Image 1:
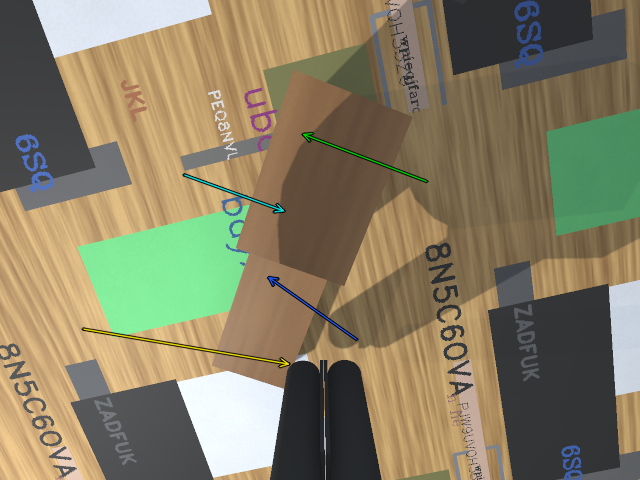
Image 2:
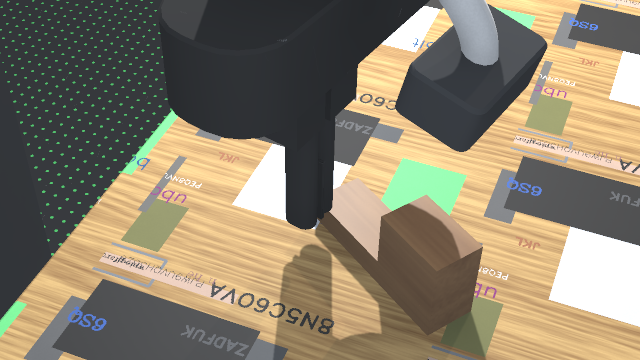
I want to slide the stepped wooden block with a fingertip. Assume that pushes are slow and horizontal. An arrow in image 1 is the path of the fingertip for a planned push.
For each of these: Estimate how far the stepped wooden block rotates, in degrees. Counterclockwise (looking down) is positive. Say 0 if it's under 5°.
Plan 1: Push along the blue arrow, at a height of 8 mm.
-36
